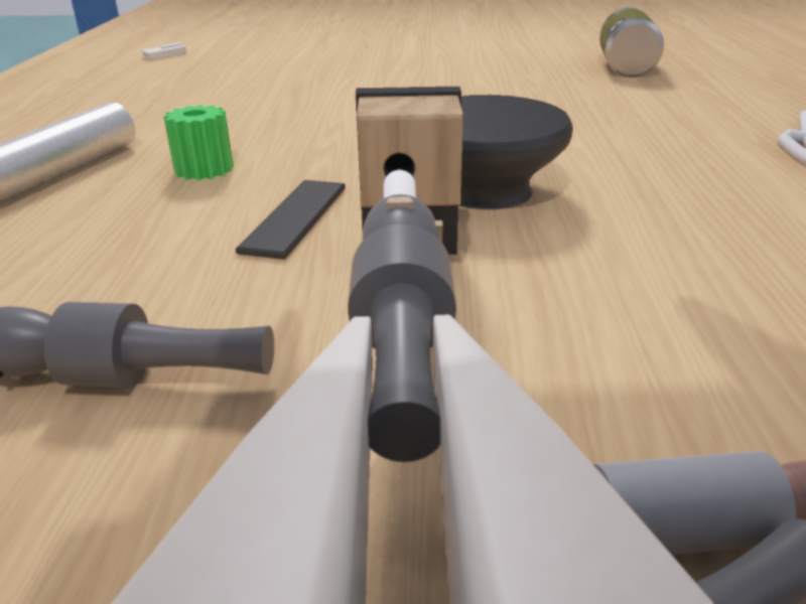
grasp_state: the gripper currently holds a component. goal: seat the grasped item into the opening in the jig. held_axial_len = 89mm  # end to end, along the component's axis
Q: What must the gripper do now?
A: It's lined up and straight, so slide it straight in.
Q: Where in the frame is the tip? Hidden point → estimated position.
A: (399, 184)
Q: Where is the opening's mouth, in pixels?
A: (399, 168)
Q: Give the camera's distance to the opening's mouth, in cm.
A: 18.8 cm
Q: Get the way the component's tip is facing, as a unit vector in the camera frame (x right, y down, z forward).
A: [-0.01, -0.52, 0.85]
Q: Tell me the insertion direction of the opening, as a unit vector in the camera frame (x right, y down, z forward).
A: [-0.01, -0.52, 0.85]
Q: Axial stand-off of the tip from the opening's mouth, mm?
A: 12.0 mm
